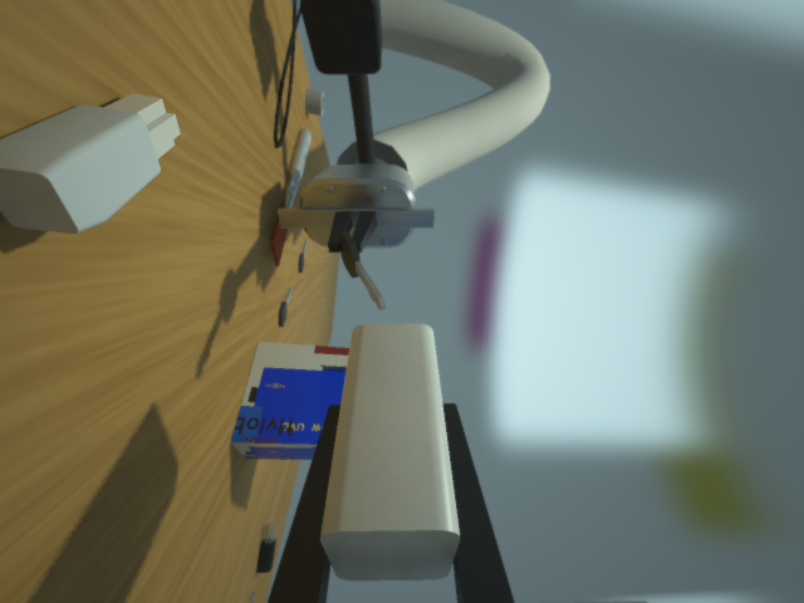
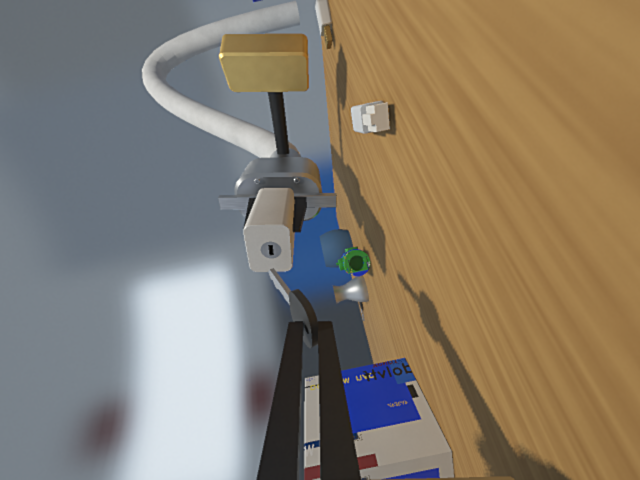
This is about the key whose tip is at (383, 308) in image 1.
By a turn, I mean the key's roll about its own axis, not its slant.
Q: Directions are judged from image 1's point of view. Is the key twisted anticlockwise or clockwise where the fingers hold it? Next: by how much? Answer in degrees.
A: Clockwise, 3°
